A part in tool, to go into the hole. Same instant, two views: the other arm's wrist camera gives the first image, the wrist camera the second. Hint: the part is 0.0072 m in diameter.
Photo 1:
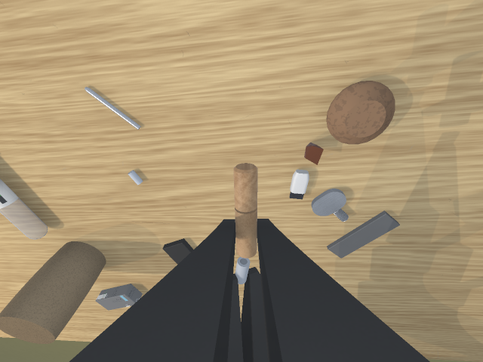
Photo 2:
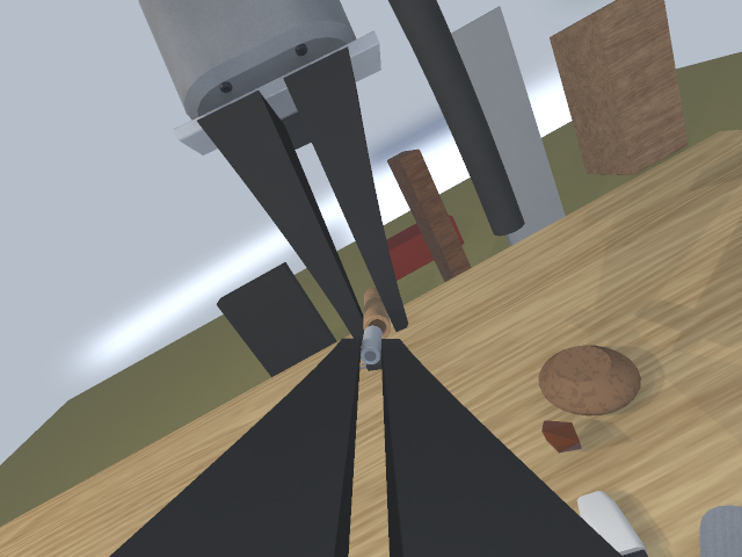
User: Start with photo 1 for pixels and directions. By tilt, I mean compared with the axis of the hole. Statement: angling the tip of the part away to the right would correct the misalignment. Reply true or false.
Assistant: false
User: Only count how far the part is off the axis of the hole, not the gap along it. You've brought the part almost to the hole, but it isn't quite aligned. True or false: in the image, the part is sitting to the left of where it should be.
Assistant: True
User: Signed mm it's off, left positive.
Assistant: 1.7 mm
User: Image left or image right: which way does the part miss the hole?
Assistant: Image left
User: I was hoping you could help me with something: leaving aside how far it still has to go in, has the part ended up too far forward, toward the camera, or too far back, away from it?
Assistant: forward
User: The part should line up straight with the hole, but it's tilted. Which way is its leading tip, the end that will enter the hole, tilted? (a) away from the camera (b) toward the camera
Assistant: b
